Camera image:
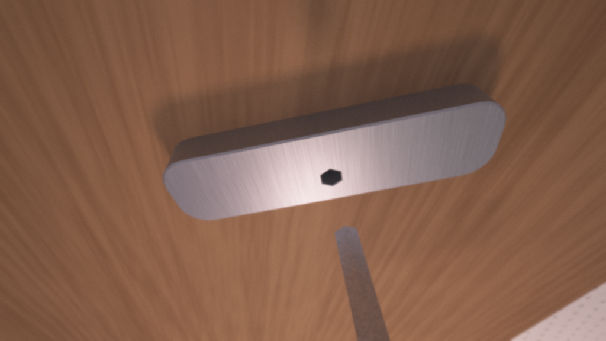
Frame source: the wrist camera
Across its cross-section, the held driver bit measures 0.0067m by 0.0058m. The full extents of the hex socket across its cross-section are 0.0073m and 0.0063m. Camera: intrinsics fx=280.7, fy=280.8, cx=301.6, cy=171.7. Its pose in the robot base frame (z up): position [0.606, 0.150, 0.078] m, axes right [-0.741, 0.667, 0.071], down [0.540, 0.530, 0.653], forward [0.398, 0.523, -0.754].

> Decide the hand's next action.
Swing the held driver bit's rear end 4 degrees away from the viewer, pivoting on its leading end. Shift the held driver bit 0.5 mm to the left and 1.3 mm toward the viewer. Then slide it straight in.
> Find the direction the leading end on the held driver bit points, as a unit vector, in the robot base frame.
[0.05, 0.06, -1.00]
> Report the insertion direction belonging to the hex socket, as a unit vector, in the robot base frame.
[0.00, 0.00, -1.00]
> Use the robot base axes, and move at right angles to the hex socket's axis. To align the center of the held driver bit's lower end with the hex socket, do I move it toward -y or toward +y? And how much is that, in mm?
-y, 1.4 mm
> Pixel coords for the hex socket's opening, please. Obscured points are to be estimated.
(331, 177)
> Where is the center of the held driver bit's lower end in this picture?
(345, 233)
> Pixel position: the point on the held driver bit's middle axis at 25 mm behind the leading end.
(371, 332)
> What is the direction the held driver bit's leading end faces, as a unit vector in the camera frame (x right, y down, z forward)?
[-0.07, -0.59, 0.80]
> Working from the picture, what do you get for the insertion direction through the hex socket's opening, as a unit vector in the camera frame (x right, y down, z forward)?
[-0.07, -0.65, 0.75]
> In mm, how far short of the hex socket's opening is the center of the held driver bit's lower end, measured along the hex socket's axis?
20.8 mm
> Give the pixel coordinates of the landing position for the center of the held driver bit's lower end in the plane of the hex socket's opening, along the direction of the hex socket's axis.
(333, 180)
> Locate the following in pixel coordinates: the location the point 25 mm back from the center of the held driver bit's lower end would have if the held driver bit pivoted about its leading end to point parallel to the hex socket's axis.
(369, 336)
